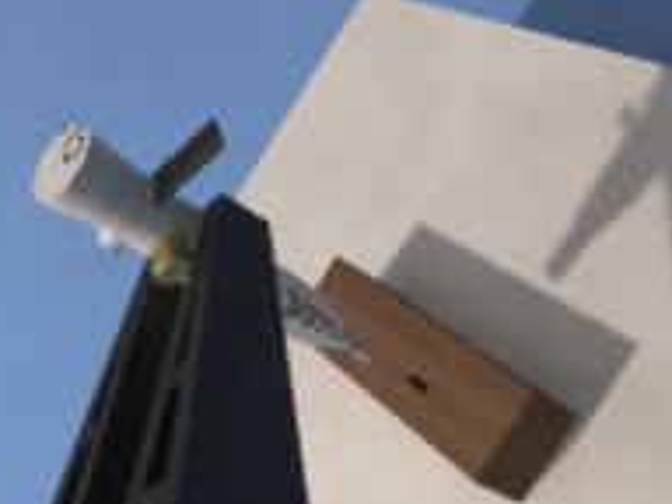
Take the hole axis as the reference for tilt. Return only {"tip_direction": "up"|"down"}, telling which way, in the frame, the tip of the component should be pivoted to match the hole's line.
{"tip_direction": "up"}
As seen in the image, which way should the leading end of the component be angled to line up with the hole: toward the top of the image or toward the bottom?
top
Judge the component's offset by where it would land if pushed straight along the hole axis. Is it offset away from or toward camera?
Away
